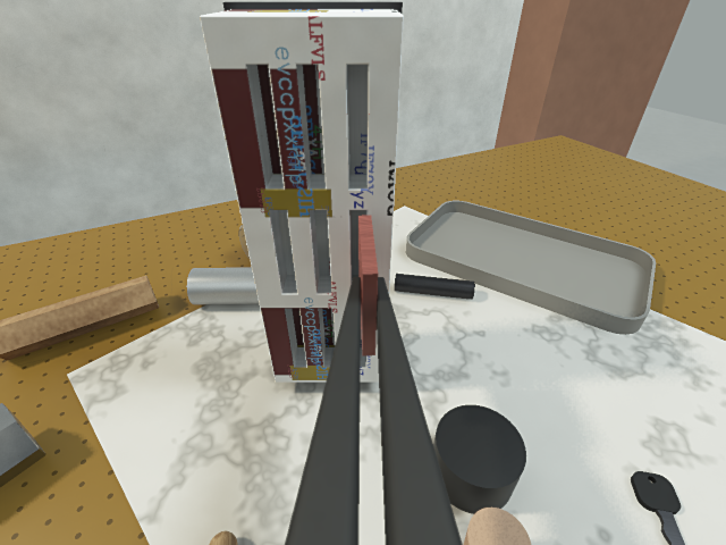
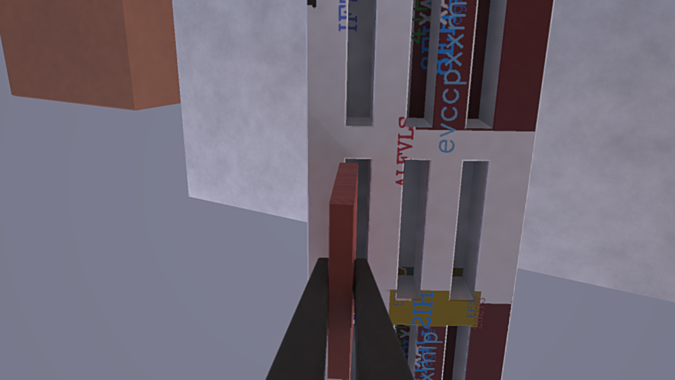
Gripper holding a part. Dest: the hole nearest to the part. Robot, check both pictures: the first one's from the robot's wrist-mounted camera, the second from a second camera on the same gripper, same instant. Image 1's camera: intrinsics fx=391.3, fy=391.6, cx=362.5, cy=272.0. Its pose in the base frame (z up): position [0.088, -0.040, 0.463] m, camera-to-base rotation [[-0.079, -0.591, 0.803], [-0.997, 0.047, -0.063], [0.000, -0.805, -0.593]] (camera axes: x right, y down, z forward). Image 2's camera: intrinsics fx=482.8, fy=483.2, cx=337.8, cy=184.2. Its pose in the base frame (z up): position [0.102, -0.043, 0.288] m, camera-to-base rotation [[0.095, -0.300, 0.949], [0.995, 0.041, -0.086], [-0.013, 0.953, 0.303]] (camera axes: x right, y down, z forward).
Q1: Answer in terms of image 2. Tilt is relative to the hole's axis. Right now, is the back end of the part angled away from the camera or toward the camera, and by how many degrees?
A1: Toward the camera, 2 degrees
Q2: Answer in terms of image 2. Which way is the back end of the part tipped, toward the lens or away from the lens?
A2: Toward the lens
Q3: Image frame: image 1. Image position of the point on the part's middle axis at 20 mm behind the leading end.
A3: (366, 282)
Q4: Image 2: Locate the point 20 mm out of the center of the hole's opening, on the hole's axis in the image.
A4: (357, 258)
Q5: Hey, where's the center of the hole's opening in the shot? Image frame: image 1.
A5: (358, 255)
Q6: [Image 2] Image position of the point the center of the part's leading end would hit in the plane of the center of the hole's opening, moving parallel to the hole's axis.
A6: (347, 231)
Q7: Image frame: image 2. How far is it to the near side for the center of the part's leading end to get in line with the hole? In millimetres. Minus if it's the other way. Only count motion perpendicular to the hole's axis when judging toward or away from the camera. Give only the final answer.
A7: -0.2
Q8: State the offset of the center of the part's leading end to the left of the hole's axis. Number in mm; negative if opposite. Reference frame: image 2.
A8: 3.0
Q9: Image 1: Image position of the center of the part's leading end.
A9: (364, 256)
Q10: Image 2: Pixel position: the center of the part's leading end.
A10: (347, 232)
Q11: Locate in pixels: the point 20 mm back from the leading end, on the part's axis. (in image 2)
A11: (344, 257)
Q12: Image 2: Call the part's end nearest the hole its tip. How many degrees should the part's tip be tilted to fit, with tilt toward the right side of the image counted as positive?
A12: -2°
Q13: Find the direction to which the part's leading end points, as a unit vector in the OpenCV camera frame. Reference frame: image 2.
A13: [0.06, -0.26, 0.96]
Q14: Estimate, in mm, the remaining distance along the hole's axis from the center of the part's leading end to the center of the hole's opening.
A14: 1.2 mm
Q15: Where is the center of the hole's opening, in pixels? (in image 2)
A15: (356, 231)
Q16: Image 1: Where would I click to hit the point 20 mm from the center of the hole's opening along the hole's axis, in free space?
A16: (358, 279)
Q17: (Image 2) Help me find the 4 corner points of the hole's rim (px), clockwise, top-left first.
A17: (345, 159), (371, 159), (366, 298), (342, 297)
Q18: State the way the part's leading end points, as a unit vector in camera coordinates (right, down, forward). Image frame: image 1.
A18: [-0.04, -0.62, 0.78]
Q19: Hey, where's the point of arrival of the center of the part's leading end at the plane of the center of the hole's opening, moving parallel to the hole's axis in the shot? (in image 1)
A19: (364, 255)
